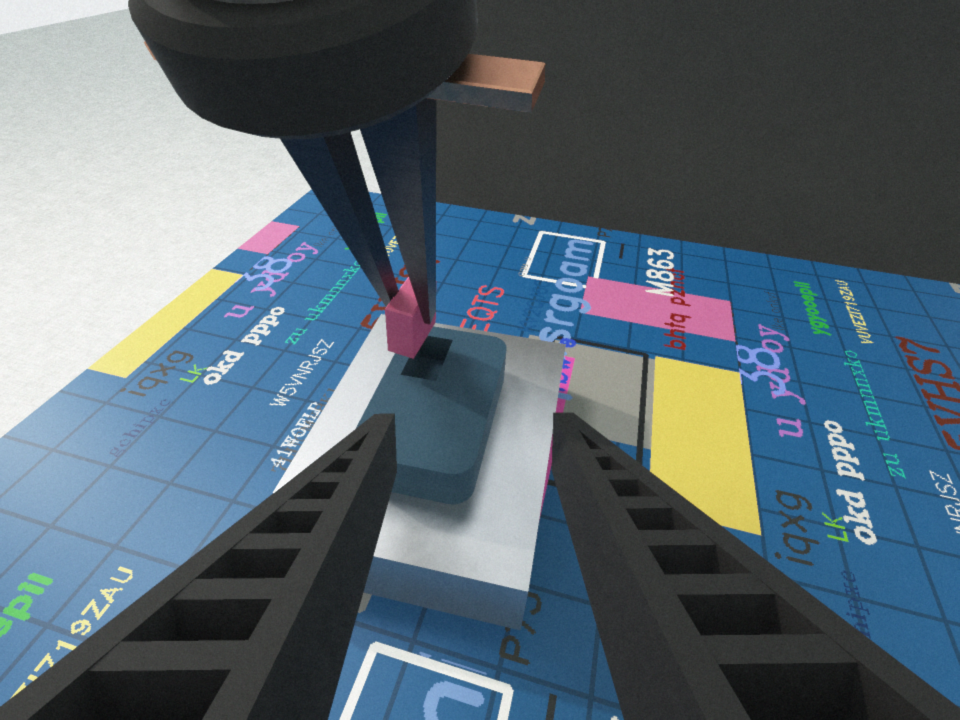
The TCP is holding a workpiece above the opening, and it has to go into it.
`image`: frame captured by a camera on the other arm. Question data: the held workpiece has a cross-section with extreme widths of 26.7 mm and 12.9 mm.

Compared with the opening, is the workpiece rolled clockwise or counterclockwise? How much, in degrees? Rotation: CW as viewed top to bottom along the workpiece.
clockwise, 6°

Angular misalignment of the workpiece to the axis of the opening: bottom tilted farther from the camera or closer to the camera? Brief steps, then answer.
Bottom at (412, 337)
20 mm back along its center line: (411, 305)
If it were straight, that would be at (410, 303)
The difference has a component of 2.3 px closer to the camera
At about 1.29 px/mm, that's 2.3 / 1.29 = 1.8 mm
Its top leans asin(1.8 / 20) = 5° that way, so its bottom points farther from the camera
Final answer: farther

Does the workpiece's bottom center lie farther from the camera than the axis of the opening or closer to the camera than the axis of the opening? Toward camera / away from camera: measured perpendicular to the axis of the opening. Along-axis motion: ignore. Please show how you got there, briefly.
Bottom at (412, 337), opening at (427, 356)
Gap along the axis ≈ 11.0 mm
Pushed straight in, it lands at (413, 354)
Its miss has a component of 2.4 px farther from the camera
Scale that way ≈ 1.34 px/mm
Offset = 2.4 / 1.34 = 1.8 mm
Final answer: farther

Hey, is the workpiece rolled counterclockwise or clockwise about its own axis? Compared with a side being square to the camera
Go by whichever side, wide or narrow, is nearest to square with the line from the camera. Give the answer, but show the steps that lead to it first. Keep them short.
Across its bottom, its midline runs from (401, 334) to (423, 340)
Square to the camera, that would run from (400, 337) to (424, 337)
So it's rolled about 25° clockwise
Final answer: clockwise
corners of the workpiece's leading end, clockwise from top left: (412, 318), (433, 324), (412, 358), (390, 351)
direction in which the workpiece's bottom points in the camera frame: [-0.07, 0.70, 0.71]
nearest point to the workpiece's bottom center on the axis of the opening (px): (427, 339)
